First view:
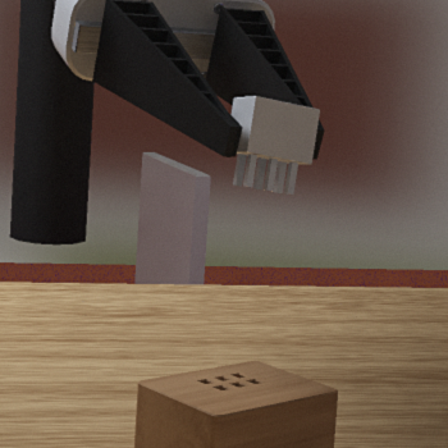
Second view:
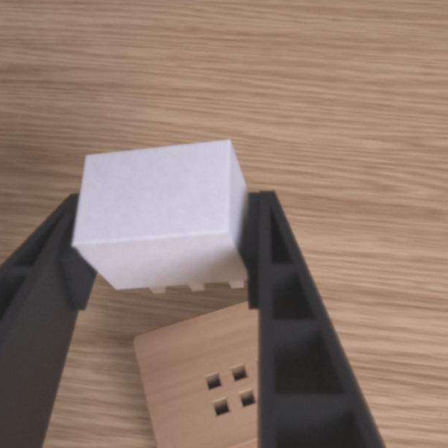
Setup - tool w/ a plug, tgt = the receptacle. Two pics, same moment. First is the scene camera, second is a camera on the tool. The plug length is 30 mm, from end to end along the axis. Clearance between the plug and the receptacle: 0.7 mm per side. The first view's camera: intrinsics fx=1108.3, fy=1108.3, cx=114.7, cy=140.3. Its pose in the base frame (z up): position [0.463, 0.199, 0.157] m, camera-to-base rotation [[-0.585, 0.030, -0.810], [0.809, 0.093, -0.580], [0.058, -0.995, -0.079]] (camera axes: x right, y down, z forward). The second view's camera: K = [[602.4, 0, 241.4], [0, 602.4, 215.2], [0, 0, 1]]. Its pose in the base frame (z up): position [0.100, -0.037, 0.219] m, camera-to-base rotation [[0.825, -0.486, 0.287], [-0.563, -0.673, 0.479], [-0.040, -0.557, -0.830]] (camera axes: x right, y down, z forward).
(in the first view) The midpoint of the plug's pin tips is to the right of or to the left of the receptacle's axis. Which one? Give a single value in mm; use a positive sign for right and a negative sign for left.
7
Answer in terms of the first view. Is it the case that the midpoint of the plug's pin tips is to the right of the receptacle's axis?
yes
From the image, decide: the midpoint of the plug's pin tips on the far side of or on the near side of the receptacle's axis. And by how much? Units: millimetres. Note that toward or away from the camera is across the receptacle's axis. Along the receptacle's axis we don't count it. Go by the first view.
far side, 1 mm
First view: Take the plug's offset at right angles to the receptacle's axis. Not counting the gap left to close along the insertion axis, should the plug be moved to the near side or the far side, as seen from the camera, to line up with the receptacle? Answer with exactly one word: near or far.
near
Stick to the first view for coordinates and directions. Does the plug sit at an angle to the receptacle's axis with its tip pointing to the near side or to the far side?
near side
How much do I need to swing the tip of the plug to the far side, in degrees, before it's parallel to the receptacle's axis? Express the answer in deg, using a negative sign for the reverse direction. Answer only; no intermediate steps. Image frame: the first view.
8
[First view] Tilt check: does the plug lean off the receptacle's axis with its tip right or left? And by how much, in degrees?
left, 5 degrees
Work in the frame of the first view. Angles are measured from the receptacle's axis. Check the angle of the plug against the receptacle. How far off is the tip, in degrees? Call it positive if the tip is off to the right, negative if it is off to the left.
-5°
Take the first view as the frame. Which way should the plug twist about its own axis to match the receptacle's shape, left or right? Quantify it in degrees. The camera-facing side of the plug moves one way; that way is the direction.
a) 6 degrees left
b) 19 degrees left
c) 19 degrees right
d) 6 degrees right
c
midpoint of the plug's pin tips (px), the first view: (262, 189)
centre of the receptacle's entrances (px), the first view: (231, 381)
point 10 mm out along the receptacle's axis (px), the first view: (232, 353)
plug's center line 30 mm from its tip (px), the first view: (276, 104)
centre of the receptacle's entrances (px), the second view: (243, 384)
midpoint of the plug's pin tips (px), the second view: (199, 266)
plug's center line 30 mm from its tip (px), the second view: (153, 191)
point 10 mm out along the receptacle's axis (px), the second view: (241, 373)
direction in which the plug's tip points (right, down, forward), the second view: [0.18, 0.47, 0.86]
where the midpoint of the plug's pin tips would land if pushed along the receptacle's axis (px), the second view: (221, 378)
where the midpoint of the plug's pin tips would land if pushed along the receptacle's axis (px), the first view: (249, 382)
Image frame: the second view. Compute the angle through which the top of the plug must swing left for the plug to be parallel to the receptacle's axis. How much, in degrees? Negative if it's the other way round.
-9
